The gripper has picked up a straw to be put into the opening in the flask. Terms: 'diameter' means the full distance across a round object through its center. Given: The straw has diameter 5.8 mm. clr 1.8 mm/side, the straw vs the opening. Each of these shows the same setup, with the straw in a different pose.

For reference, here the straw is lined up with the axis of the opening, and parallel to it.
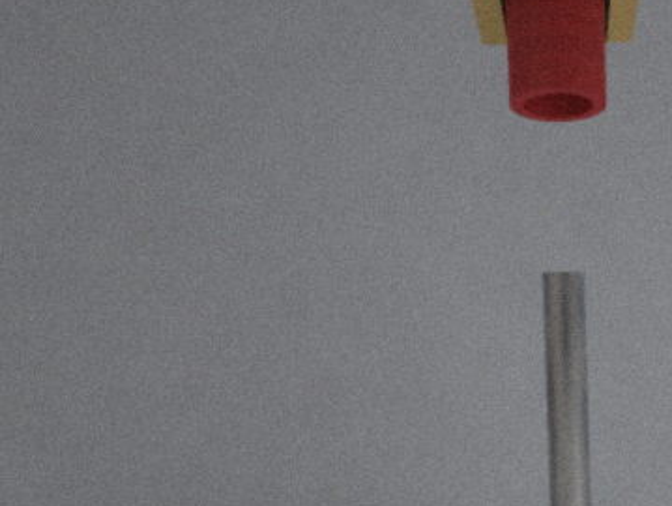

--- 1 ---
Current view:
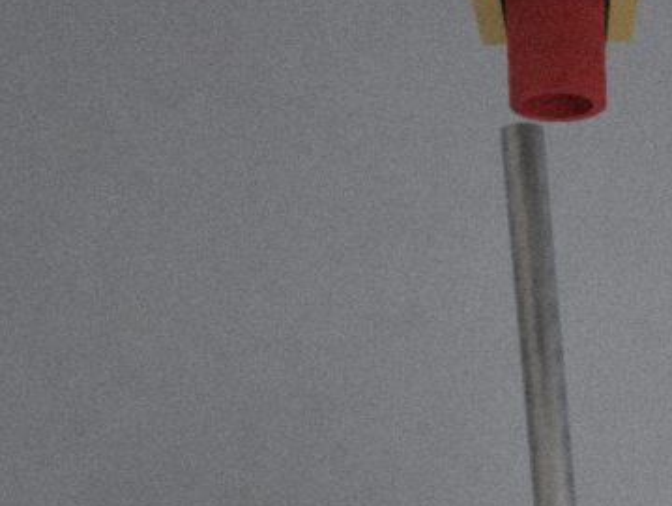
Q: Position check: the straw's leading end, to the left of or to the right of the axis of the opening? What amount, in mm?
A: 4.8 mm left
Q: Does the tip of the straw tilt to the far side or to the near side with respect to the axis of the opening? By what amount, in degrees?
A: 1° to the far side
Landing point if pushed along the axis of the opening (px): (521, 104)

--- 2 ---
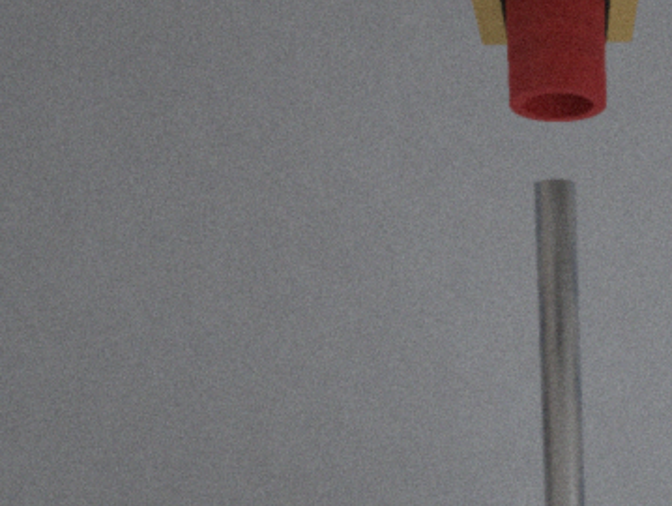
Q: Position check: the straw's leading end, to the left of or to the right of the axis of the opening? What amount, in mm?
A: 0.8 mm left
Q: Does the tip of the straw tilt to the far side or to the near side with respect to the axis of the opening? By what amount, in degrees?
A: 0°
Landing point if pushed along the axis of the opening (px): (552, 114)

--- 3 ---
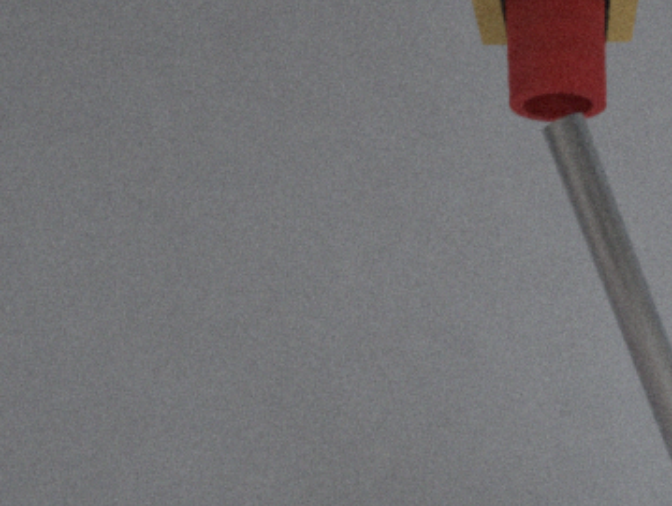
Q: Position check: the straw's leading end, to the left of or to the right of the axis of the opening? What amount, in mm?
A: 0.5 mm right
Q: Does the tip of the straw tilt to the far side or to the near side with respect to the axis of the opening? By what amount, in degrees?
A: 6° to the near side
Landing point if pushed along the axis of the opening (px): (561, 101)

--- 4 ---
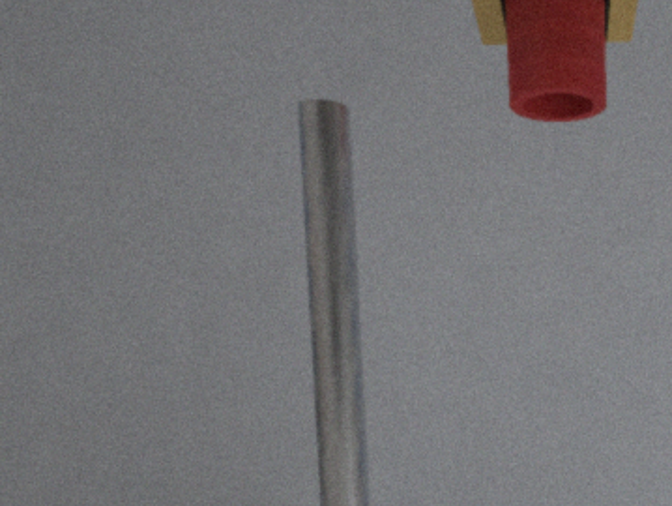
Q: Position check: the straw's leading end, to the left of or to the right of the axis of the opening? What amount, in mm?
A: 28.8 mm left
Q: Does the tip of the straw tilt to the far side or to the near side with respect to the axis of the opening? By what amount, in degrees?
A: 0°
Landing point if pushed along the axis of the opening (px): (323, 92)

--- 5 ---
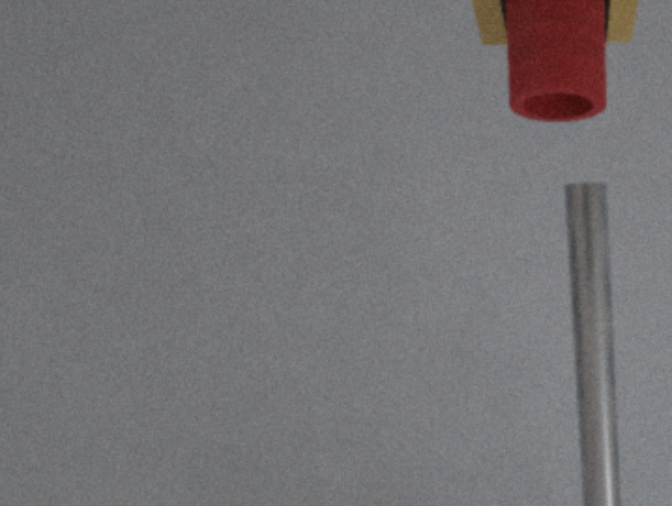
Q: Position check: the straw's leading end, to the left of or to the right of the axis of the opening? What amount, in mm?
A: 3.3 mm right
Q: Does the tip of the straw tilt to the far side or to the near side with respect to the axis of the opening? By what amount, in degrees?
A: 9° to the near side
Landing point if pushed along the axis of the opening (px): (583, 108)

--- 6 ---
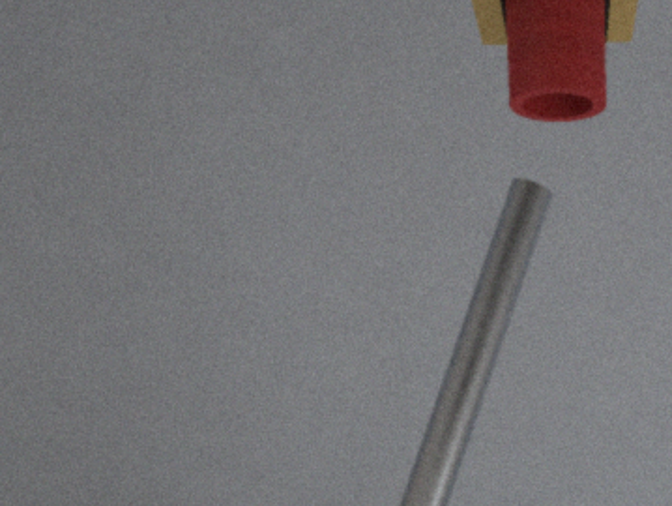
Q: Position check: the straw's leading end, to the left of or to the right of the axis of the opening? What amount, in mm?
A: 3.8 mm left
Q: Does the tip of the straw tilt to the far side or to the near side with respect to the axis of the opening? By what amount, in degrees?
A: 7° to the far side
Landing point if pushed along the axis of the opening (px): (529, 107)

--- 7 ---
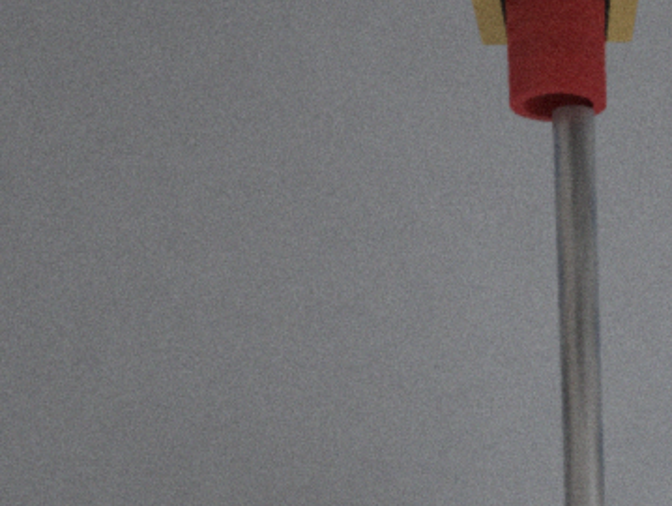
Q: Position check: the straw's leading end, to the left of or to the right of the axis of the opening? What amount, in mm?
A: 2.0 mm right
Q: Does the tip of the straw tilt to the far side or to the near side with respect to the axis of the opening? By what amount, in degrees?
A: 0°
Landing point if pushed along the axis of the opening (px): (573, 111)
